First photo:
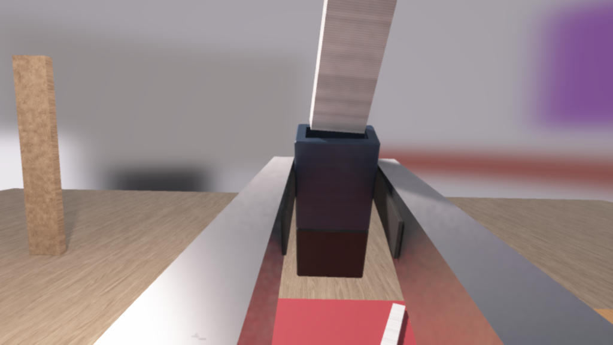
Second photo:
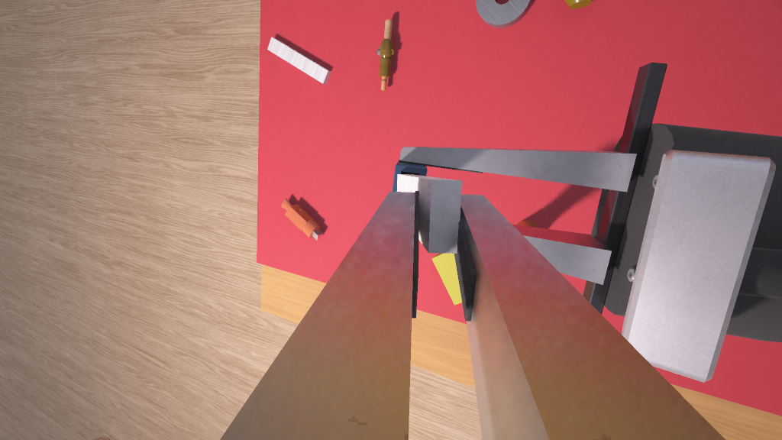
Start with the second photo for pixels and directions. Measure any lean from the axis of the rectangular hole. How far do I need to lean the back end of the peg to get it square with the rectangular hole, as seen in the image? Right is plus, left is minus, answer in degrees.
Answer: -7.2°
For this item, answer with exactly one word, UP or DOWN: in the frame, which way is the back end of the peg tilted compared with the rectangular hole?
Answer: UP
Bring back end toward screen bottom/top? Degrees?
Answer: Toward screen bottom, 5.4°
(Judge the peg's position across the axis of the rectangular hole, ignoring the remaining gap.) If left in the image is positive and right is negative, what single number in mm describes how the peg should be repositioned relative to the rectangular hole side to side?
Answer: -2 mm
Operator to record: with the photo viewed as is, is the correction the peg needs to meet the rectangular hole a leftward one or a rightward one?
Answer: Rightward
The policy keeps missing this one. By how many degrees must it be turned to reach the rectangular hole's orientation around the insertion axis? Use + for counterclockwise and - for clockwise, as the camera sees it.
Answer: -4.9°
